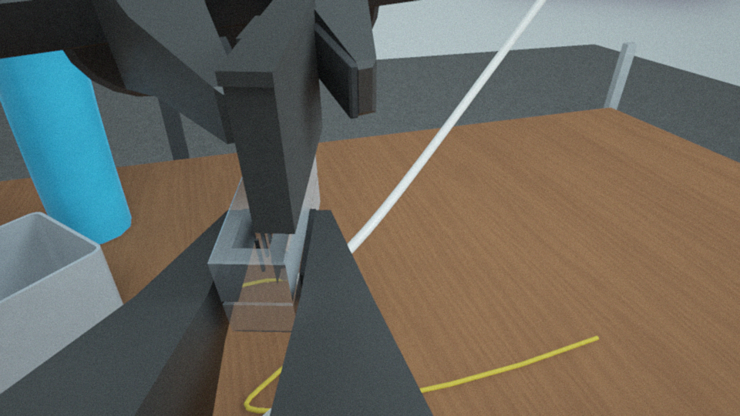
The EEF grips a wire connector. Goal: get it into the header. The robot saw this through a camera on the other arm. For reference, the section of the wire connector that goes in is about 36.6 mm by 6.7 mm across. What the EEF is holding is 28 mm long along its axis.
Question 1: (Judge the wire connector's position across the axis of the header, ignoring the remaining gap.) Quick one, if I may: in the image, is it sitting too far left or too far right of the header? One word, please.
right

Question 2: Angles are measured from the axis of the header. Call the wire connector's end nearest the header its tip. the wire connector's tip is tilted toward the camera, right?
yes

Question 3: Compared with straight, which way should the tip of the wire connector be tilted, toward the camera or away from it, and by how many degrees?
Away from the camera, 3°

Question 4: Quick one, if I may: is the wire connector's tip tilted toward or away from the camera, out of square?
Toward

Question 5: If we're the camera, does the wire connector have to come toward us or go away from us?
away from us

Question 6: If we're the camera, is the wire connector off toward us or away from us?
toward us

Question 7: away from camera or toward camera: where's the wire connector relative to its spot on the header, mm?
toward camera, 9.4 mm

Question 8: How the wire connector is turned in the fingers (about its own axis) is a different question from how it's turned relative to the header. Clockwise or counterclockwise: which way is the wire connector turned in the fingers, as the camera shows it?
clockwise

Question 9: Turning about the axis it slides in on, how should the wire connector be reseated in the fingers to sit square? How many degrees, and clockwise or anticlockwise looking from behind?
26 degrees anticlockwise

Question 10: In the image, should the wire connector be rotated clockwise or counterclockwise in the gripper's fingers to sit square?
counterclockwise
